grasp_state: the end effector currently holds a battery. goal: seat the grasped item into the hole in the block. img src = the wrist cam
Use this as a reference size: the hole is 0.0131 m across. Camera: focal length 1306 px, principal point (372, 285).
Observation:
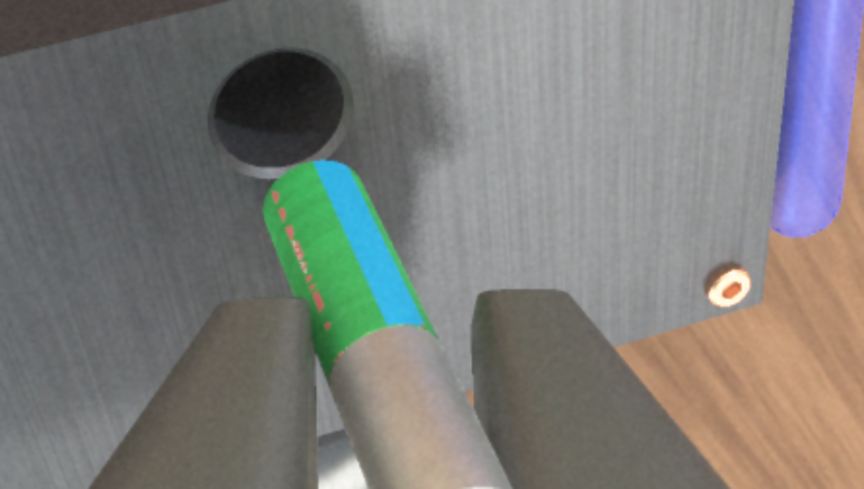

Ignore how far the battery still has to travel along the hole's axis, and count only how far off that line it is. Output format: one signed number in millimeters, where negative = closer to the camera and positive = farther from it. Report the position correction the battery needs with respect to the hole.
-9.0
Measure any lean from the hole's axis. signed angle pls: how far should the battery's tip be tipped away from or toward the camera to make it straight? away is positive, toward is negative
+2.5°
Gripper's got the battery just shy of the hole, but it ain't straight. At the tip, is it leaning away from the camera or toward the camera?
Toward
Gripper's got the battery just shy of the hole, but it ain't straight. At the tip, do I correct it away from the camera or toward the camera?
Away
